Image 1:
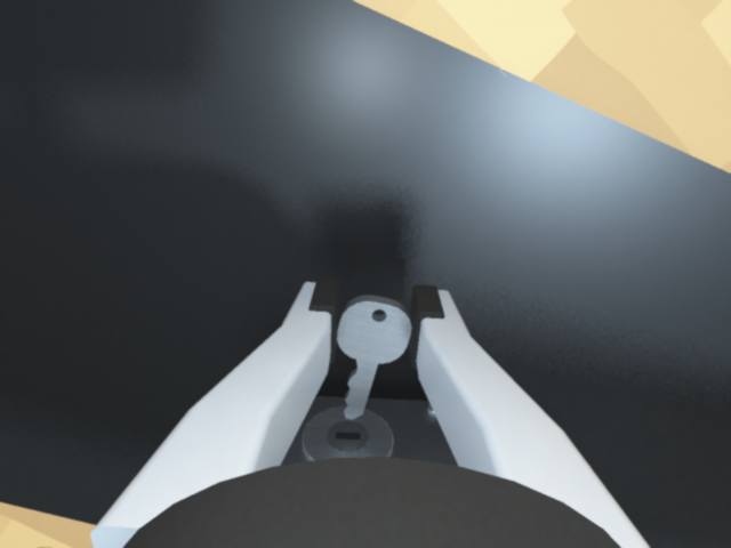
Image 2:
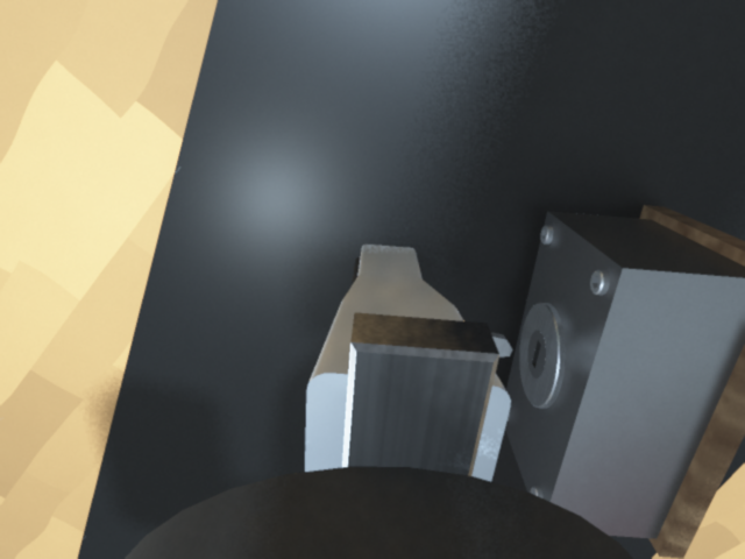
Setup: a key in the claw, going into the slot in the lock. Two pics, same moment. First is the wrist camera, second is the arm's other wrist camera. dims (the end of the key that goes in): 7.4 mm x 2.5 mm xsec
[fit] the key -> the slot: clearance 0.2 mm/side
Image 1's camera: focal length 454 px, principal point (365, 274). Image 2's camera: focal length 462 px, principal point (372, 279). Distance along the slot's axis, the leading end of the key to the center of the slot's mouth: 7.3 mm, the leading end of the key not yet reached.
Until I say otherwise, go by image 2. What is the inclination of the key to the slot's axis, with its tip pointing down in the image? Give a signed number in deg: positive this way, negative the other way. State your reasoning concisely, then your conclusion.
Tip at (509, 350)
10 mm back along its center line: (476, 343)
If it were straight, that would be at (474, 347)
The difference has a component of 4.5 px up in the image
At about 3.62 px/mm, that's 4.5 / 3.62 = 1.2 mm
Its tail end leans asin(1.2 / 10) = 7° that way, so its tip points down in the image
Answer: 7
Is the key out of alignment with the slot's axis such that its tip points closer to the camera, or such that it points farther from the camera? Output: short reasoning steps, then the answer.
If it were straight, the key would be seen about 72° from end-on
It's seen about 65° from end-on
Its tail end leans 72 - 65 = 7° closer to the camera, so its tip points farther from the camera
Answer: farther
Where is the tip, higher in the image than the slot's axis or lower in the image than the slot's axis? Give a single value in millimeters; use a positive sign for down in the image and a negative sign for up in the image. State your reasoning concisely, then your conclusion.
Tip at (509, 350), slot at (536, 354)
Gap along the axis ≈ 7.3 mm
Pushed straight in, it lands at (535, 352)
Its miss has a component of 1.6 px up in the image
Scale that way ≈ 3.61 px/mm
Offset = 1.6 / 3.61 = 0.4 mm
Answer: -0.4
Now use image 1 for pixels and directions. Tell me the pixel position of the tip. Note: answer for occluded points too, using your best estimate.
(349, 416)
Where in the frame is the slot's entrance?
(348, 435)
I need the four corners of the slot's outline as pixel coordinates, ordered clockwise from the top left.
(336, 432), (360, 433), (360, 439), (335, 438)
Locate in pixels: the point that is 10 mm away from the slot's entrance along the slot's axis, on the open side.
(349, 411)
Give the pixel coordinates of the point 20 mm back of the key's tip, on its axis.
(363, 366)
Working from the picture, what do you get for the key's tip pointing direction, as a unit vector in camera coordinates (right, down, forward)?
[-0.23, 0.87, 0.44]
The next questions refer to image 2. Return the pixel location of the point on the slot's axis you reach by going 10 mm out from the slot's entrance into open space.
(500, 351)
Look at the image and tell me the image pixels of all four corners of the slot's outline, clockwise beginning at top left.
(538, 339), (541, 344), (535, 368), (532, 363)
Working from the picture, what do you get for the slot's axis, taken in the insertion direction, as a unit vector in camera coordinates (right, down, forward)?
[1.00, 0.08, 0.01]
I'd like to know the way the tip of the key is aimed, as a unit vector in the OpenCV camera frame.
[0.97, 0.22, 0.12]
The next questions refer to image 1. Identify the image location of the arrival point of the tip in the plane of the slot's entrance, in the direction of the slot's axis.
(348, 434)
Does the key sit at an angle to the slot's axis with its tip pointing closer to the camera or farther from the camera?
farther
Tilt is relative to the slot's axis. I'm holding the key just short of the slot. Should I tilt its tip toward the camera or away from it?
Toward the camera.
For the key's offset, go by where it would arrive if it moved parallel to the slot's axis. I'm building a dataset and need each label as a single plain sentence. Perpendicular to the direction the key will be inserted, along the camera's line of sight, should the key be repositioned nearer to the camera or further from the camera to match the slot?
It should be repositioned nearer to the camera.
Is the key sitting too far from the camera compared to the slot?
Yes
